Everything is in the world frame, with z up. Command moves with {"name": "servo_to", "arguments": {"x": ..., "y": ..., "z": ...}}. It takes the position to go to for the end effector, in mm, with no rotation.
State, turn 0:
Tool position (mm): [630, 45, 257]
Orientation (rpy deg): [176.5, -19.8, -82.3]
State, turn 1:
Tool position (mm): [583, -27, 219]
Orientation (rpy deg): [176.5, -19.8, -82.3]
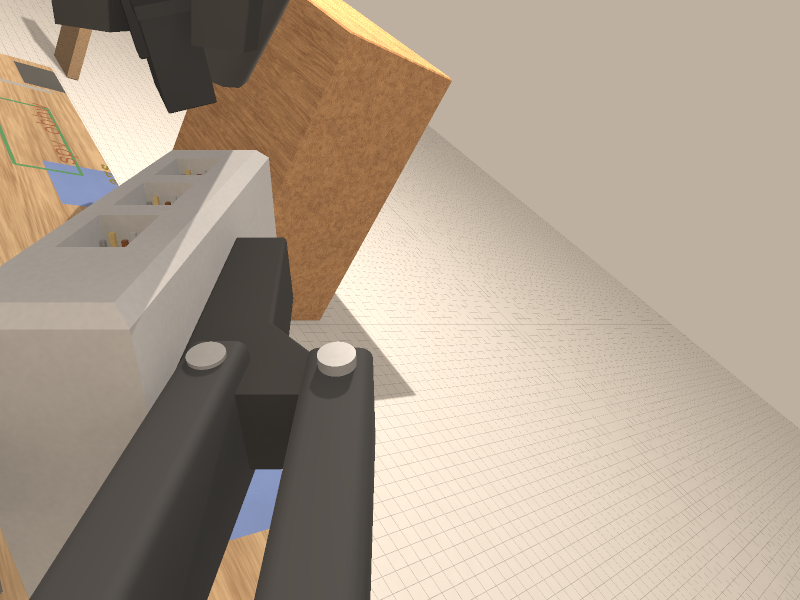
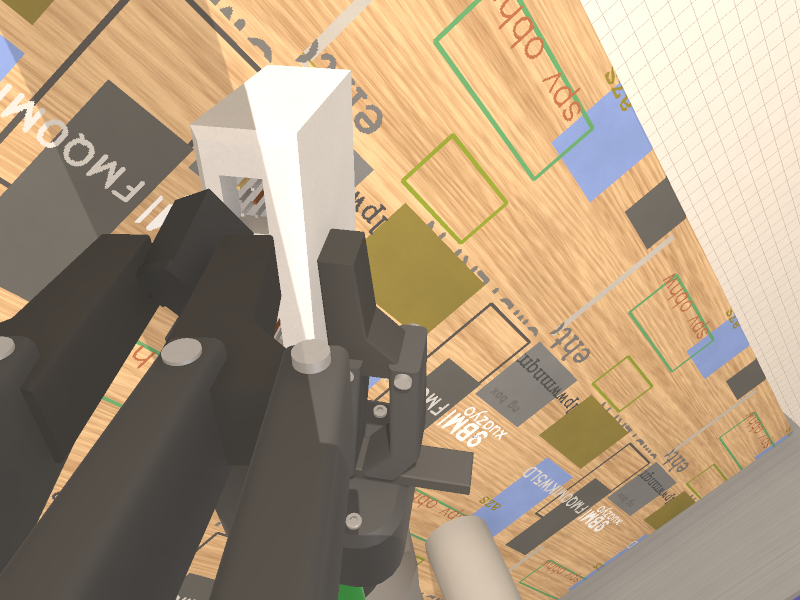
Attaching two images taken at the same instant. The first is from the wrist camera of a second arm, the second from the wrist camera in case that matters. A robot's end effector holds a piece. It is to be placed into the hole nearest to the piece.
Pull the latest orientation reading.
[176.5, -19.8, -82.3]
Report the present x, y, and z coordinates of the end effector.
[583, -27, 219]
